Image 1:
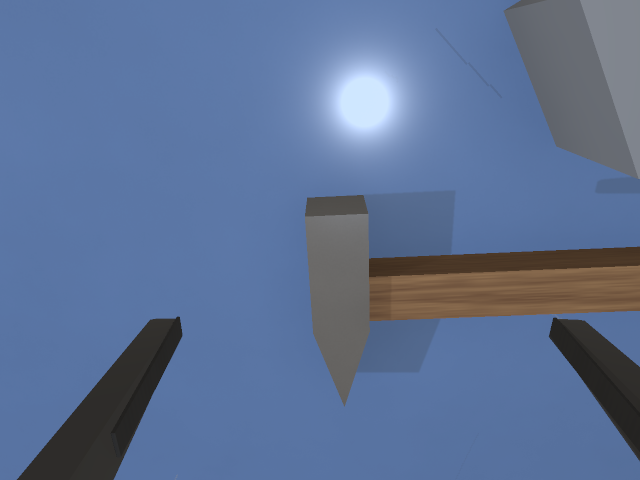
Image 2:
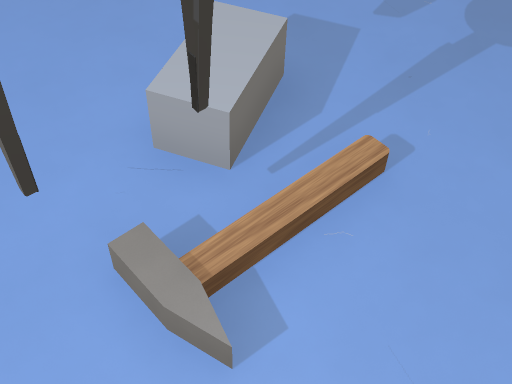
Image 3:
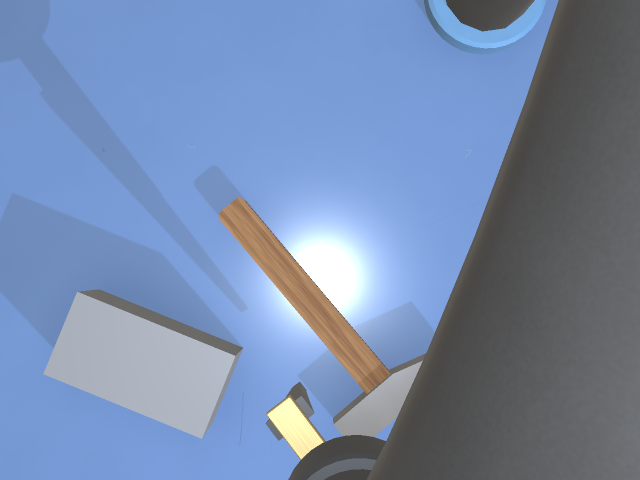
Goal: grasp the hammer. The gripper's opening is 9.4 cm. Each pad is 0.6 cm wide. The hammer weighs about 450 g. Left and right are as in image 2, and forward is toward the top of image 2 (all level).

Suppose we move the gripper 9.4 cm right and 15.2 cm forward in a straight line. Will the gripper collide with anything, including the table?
No
